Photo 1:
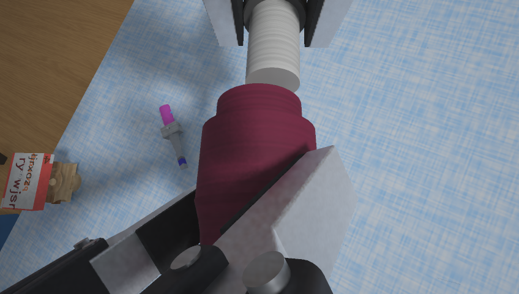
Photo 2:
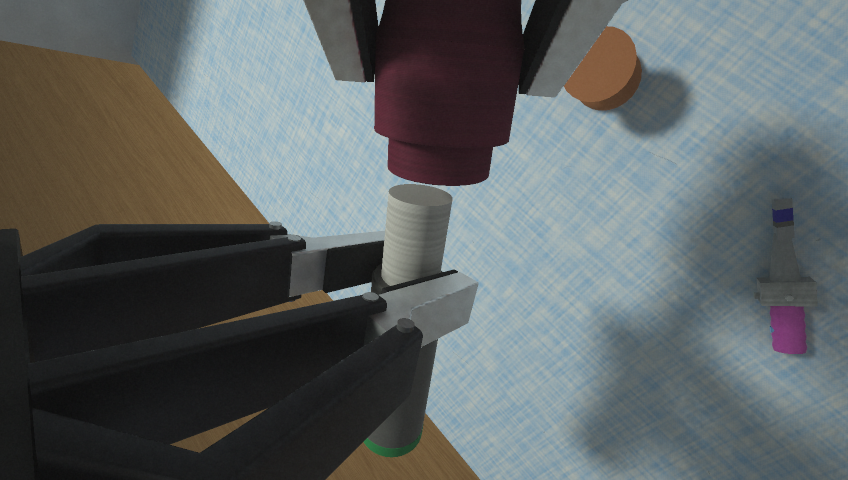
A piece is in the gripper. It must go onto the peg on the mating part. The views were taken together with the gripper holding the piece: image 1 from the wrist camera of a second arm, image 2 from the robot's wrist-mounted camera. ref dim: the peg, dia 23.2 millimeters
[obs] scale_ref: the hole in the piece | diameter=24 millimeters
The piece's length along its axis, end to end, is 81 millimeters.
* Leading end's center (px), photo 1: (259, 107)
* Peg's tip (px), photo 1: (272, 84)
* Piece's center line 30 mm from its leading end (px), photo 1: (258, 178)
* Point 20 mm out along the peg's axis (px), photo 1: (271, 128)
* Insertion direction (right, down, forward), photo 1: [0.04, -0.95, 0.31]
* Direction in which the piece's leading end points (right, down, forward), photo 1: [0.01, -0.94, 0.35]
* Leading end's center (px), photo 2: (438, 170)
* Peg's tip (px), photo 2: (420, 194)
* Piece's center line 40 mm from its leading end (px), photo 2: (450, 40)
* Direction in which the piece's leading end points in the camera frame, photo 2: [-0.08, 0.90, 0.43]
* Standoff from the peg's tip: 10.2 mm
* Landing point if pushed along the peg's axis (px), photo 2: (434, 198)
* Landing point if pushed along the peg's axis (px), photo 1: (260, 86)
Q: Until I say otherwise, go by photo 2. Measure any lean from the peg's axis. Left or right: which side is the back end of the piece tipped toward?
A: Left
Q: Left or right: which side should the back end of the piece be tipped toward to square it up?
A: Right
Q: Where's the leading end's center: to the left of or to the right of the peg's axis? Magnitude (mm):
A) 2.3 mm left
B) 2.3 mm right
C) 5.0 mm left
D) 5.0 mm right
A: D
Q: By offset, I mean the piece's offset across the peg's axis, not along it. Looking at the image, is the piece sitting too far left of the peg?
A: No
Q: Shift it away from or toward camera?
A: Away
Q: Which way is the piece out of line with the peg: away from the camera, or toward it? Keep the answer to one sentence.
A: It is out of line toward the camera.
